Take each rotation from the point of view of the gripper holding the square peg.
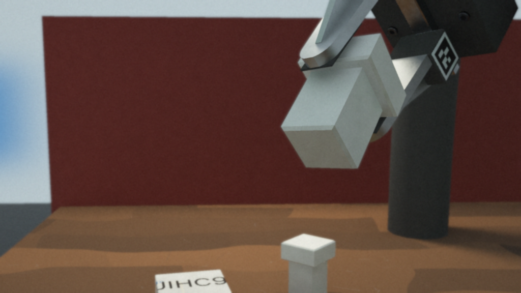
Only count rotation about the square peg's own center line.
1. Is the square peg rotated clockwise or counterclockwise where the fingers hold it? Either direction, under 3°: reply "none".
counterclockwise
